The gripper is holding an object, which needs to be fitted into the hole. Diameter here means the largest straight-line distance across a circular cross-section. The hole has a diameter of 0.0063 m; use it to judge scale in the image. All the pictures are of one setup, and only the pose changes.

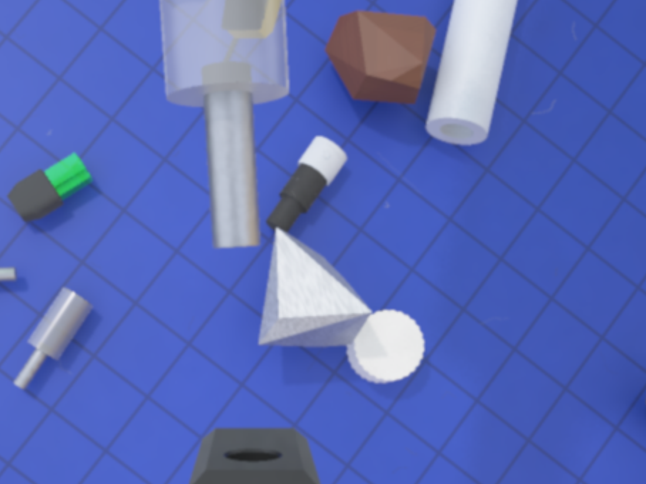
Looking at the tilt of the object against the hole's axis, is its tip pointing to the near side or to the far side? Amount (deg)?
0.3° to the far side
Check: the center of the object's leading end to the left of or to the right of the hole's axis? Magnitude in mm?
2 mm left
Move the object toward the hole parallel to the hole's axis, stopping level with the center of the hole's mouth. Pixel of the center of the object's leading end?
(237, 453)

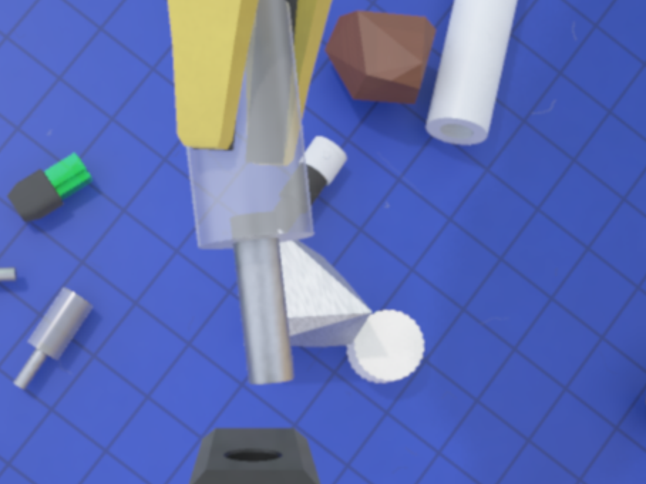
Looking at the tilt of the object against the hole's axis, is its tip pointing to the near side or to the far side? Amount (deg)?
3.2° to the near side
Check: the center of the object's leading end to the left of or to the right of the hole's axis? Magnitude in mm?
2 mm right
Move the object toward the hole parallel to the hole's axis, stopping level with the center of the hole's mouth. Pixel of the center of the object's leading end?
(271, 448)

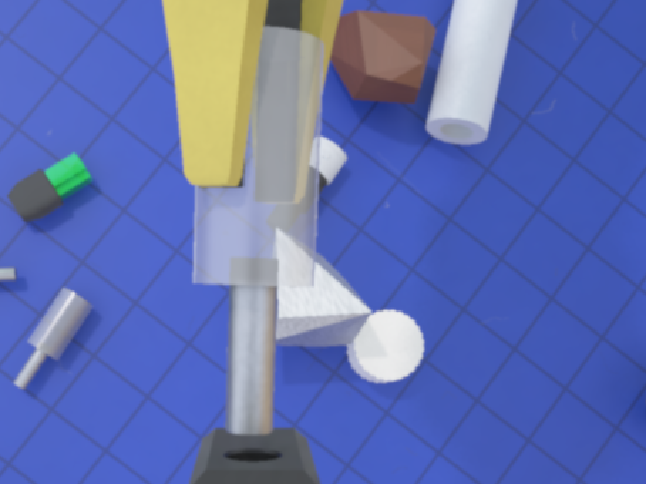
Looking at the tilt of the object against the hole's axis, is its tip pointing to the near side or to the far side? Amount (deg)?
1.1° to the near side
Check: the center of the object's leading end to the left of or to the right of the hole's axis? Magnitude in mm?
0 mm
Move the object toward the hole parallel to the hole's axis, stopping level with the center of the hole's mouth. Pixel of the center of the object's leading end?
(248, 457)

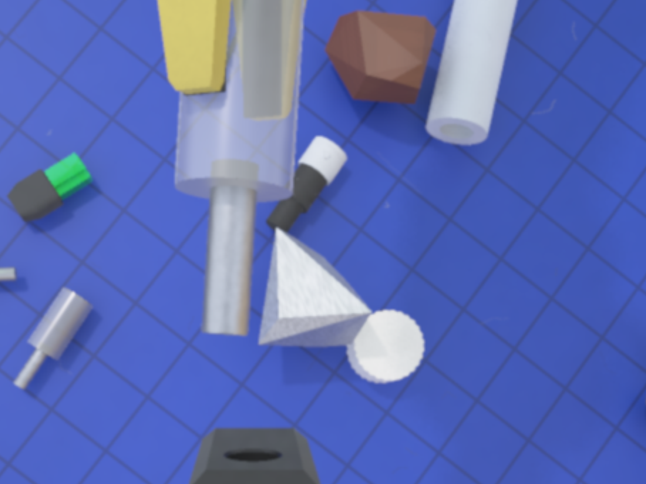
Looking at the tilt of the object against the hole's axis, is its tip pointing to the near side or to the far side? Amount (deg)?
6.3° to the near side
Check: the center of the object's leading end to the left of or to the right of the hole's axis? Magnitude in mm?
3 mm left
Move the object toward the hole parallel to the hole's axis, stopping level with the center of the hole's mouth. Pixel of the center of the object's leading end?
(225, 451)

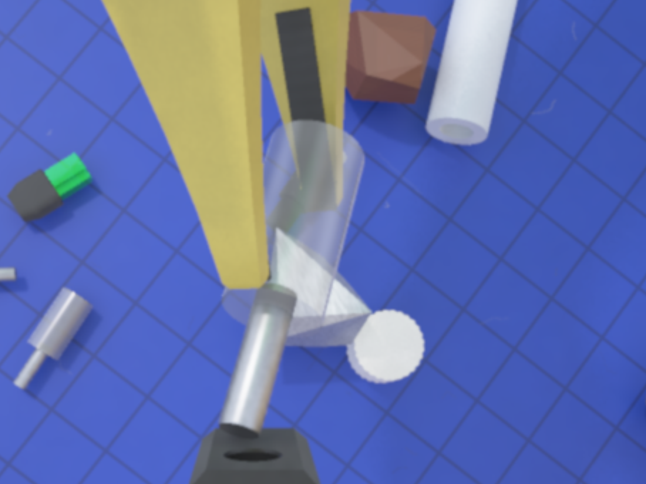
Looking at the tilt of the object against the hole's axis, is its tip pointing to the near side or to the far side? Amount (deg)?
28.5° to the near side
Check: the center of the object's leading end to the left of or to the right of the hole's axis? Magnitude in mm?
2 mm left
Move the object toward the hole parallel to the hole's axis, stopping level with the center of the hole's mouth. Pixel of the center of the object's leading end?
(238, 442)

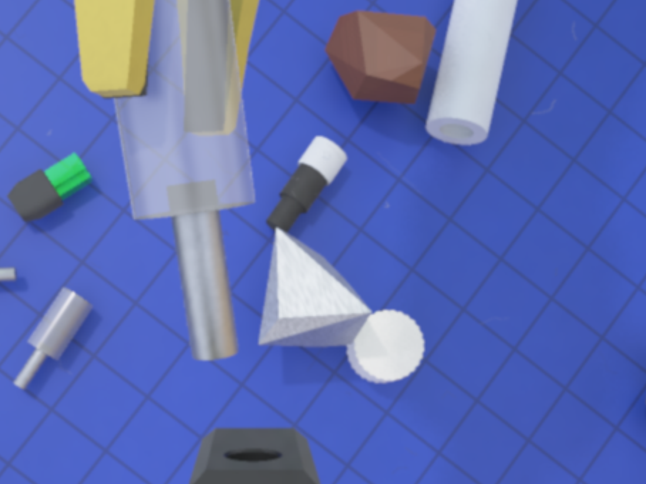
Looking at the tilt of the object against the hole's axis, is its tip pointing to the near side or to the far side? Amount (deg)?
6.6° to the far side
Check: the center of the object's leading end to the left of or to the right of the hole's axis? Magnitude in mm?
4 mm left
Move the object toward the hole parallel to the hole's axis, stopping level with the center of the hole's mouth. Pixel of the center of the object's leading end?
(216, 452)
